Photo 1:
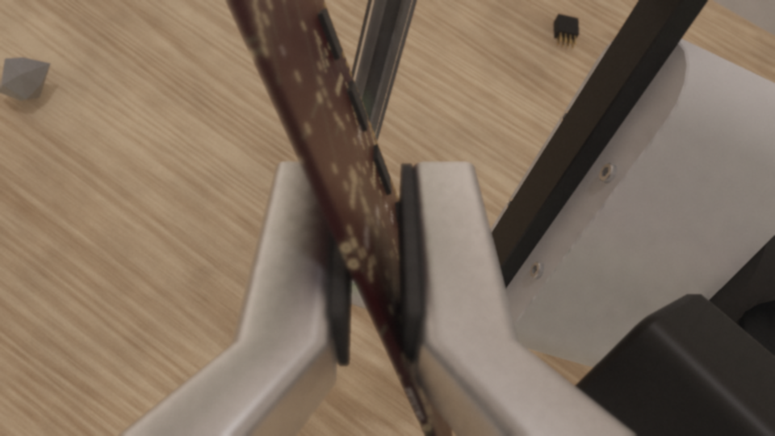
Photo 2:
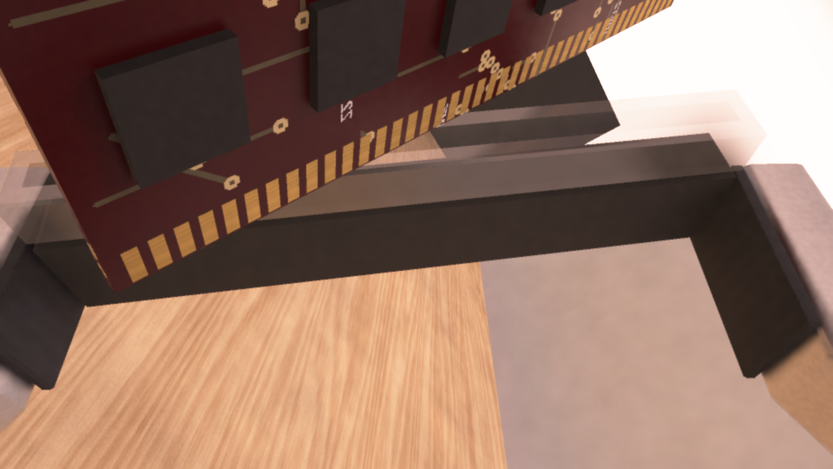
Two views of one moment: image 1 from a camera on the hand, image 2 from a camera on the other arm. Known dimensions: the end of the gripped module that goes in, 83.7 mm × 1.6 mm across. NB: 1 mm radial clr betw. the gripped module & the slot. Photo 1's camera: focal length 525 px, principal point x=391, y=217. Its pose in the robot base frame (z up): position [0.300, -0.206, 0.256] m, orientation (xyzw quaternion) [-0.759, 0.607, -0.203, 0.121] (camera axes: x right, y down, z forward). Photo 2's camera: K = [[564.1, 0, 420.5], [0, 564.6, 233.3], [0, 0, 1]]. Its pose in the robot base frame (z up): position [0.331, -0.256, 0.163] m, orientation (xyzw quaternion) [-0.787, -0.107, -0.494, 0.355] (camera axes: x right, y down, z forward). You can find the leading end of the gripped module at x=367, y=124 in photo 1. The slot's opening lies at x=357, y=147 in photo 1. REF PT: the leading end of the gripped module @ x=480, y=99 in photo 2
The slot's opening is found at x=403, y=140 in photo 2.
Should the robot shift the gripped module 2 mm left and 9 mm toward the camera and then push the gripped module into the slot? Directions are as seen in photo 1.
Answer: No. That move goes the wrong way. Tilt the gripped module's tail end 7° away from the camera, pivoting on its leading end. Twist it 34° clockwise, as seen from its tail end. Move the gripped module 2 mm left and 9 mm away from the camera. Then guide it straight in.
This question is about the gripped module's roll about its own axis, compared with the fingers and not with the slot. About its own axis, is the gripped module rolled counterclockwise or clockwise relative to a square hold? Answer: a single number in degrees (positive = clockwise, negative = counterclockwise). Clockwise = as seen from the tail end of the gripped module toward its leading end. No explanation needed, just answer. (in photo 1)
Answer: -20
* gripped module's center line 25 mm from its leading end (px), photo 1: x=365, y=165
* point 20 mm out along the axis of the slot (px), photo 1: x=356, y=190
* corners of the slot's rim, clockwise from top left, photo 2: x=30, y=163, x=727, y=101, x=740, y=120, x=22, y=187
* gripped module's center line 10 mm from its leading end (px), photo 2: x=502, y=18
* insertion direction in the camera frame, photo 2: [-0.02, 0.58, 0.81]
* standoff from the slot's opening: 6 mm
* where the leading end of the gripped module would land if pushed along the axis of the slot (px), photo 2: x=475, y=135
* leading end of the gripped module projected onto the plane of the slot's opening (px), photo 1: x=367, y=114
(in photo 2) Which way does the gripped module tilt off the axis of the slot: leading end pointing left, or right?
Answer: left
